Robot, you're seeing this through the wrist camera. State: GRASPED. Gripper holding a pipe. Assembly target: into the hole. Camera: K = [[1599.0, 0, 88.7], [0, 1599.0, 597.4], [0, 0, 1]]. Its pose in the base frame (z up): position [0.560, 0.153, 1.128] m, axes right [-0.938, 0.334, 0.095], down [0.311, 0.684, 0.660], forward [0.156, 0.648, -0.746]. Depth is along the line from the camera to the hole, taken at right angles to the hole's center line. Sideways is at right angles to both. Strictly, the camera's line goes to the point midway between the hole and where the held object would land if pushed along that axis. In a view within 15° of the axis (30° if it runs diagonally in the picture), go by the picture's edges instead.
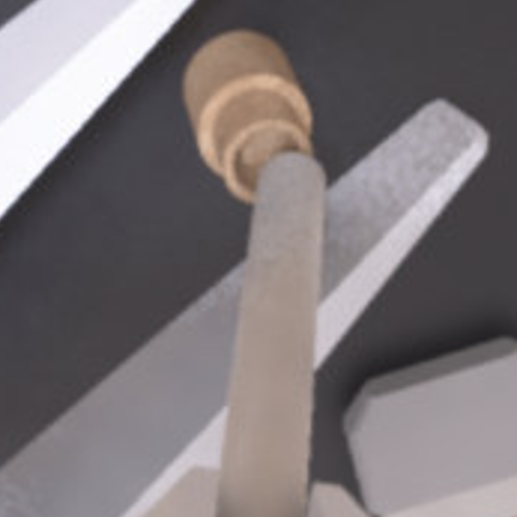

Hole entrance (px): [268, 164]
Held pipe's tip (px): [291, 184]
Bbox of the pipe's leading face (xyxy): [257, 152, 325, 215]
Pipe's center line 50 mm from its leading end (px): [273, 370]
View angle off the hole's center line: 29°
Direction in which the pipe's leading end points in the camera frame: [0.14, -0.64, 0.75]
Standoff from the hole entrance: 8 mm
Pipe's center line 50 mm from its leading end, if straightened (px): [370, 378]
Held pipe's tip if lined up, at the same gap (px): [277, 189]
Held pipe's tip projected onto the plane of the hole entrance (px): [281, 158]
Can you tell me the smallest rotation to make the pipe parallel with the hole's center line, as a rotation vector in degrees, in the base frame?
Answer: [-6, -12, 0]
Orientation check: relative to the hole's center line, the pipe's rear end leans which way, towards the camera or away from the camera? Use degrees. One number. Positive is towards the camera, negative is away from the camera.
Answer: 7
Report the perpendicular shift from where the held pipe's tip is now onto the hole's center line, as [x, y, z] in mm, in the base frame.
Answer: [2.1, 0.1, 0.0]
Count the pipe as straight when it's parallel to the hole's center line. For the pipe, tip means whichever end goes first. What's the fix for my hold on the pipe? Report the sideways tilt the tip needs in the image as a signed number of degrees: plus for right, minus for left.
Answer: -12°
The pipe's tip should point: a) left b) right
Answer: a
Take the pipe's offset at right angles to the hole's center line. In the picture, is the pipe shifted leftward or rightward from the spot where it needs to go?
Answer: It's shifted rightward.
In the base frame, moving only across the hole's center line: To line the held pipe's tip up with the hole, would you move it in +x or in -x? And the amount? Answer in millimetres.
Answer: +x, 2 mm
